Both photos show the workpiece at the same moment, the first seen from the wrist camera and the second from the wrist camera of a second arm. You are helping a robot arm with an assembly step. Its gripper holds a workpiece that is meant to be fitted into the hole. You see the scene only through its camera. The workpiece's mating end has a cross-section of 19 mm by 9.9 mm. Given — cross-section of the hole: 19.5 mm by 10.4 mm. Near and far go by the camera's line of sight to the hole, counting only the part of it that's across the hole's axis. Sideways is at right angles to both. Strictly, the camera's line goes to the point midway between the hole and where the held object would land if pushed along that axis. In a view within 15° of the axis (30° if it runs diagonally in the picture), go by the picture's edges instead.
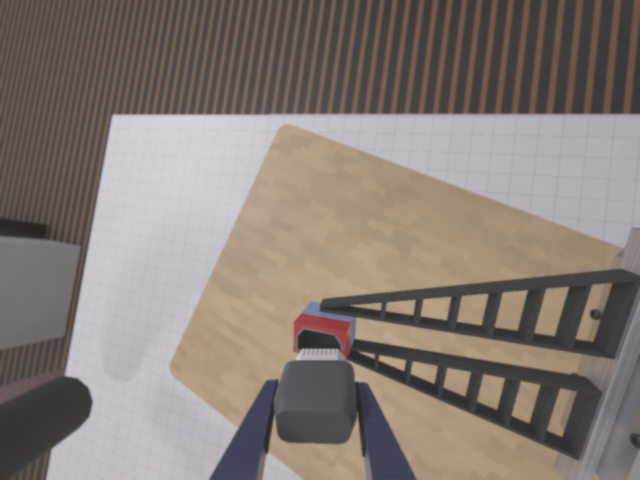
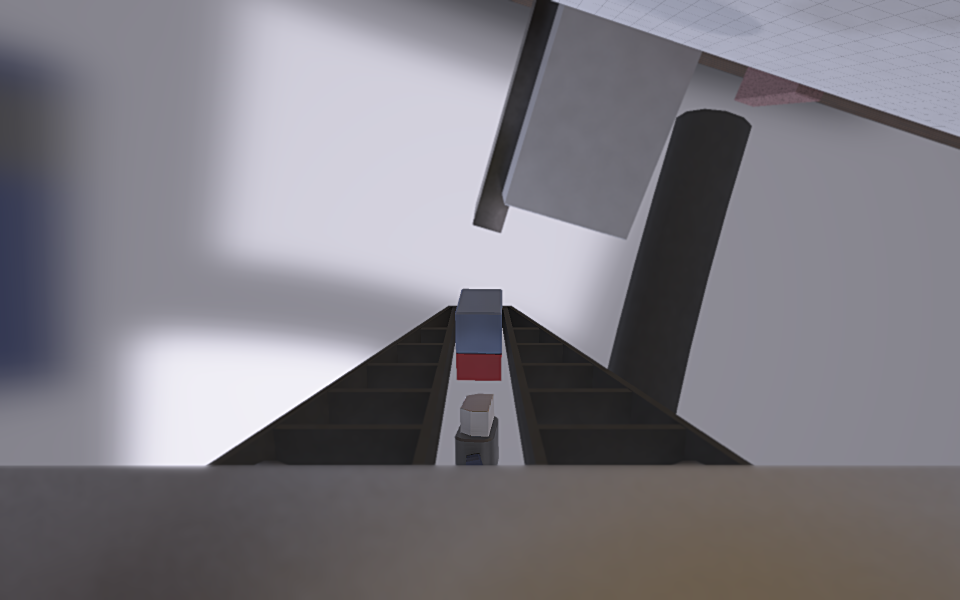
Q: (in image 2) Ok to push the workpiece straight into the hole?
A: Not yet. Tilt the workpiece's tail end 14 degrees away from the camera, pivoting on its tip. Twist it 4 degrees clockwise, as seen from its tail end. Shift the workpiece 1.3 mm right and 4.8 mm away from the camera. Then guide it straight in.
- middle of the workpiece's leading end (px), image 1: [320, 359]
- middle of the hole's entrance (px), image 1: [318, 343]
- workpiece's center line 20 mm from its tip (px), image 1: [316, 400]
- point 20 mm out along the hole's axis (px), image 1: [301, 372]
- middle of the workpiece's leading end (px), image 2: [477, 401]
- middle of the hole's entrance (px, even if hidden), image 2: [480, 364]
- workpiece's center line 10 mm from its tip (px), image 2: [477, 429]
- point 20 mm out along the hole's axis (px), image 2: [481, 413]
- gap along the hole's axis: 12.0 mm
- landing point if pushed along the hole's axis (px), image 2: [476, 371]
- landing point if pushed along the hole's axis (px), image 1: [329, 343]
